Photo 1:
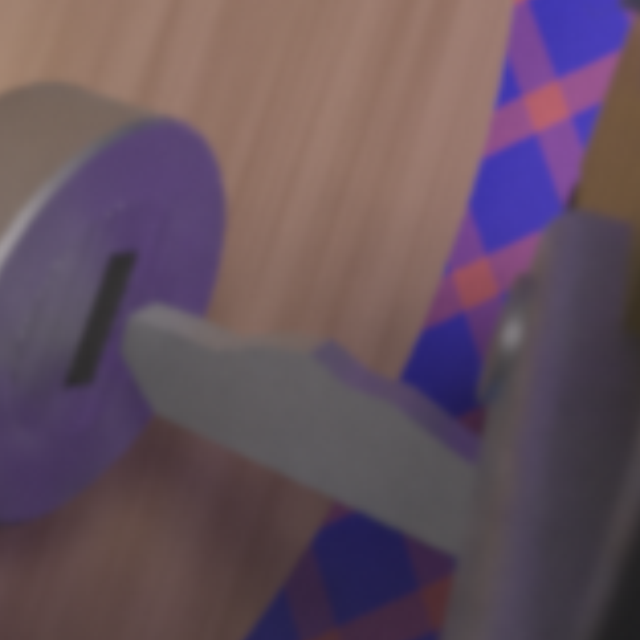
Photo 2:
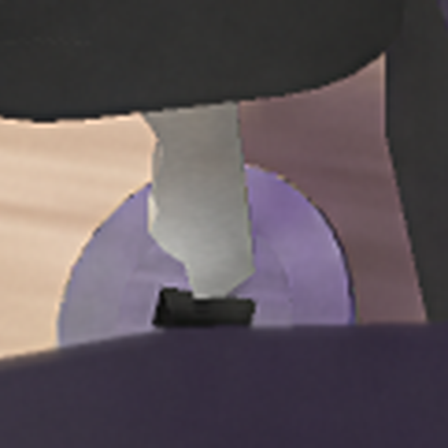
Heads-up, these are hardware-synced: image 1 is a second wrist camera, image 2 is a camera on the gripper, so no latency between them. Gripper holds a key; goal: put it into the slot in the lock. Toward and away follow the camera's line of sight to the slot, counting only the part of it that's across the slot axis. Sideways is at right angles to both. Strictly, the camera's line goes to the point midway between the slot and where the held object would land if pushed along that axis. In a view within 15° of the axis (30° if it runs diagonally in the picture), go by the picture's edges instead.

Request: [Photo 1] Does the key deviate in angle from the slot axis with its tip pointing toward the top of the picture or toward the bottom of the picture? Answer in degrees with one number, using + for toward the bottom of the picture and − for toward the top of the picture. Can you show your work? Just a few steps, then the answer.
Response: Tip at x=138, y=326
20 mm back along its center line: x=451, y=471
If it were straight, that would be at x=460, y=444
The difference has a component of 28.3 px toward the bottom of the picture
At about 21.12 px/mm, that's 28.3 / 21.12 = 1.3 mm
Its back end leans asin(1.3 / 20) = 4° that way, so its tip points toward the top of the picture
Final answer: -4

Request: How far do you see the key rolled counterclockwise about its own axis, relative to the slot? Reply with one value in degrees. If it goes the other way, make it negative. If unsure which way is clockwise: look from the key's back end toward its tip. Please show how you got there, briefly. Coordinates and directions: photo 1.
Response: Across its tip, its midline runs from x=134, y=343 to x=142, y=309
Matched to the slot, that would run from x=130, y=345 to x=146, y=308
So it's rolled about 16° counterclockwise
Final answer: 16
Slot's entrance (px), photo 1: x=100, y=318
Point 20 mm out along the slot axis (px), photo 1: x=424, y=437
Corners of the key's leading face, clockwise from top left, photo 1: x=128, y=316, x=156, y=302, x=147, y=336, x=120, y=351
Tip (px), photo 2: x=209, y=280
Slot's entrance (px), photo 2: x=204, y=313
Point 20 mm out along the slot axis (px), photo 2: x=161, y=175
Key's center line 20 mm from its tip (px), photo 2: x=188, y=141
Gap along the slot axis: 1.3 mm
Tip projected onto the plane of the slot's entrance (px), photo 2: x=211, y=289
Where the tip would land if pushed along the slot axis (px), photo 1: x=118, y=319

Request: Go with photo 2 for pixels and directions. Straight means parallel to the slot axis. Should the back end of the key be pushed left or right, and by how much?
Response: Left, 4°

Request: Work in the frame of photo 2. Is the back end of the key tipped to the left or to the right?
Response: right
